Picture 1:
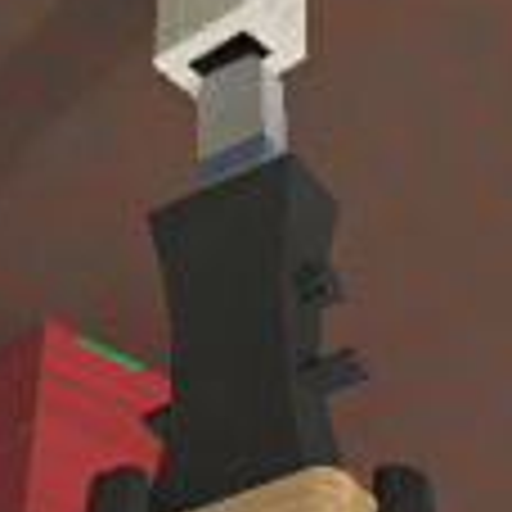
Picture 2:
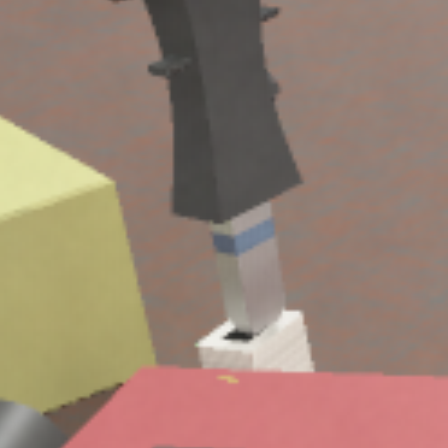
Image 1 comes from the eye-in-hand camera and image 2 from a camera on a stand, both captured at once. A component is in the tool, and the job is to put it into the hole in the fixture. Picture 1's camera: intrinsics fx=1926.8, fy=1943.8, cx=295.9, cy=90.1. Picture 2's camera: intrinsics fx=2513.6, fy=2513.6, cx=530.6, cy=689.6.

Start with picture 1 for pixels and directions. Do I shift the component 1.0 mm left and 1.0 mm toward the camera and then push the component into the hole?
Not yet. Swing the component's back end 2 degrees left, pivoting on its tip. Twist it 9 degrees counterclockwise, as seen from its back end. Then make that move, and slide it straight in.
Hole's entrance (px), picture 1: [229, 58]
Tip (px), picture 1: [239, 70]
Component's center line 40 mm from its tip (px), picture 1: [249, 463]
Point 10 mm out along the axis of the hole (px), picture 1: [226, 144]
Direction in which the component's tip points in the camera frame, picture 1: [-0.04, -0.72, 0.70]
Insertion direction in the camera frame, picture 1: [0.00, -0.72, 0.69]
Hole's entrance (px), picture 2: [250, 328]
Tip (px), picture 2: [258, 325]
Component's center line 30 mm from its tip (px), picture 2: [217, 77]
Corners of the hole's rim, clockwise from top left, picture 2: [220, 339], [252, 314], [279, 317], [247, 342]
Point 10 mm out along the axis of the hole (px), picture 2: [233, 250]
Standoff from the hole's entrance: 0.5 mm
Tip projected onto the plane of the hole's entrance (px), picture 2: [259, 329]
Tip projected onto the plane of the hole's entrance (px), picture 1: [240, 66]
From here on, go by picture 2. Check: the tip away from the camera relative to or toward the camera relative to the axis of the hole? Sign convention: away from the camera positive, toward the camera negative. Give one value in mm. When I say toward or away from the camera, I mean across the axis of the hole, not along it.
-0.8
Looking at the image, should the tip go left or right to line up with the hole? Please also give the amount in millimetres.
Left, 1.1 mm
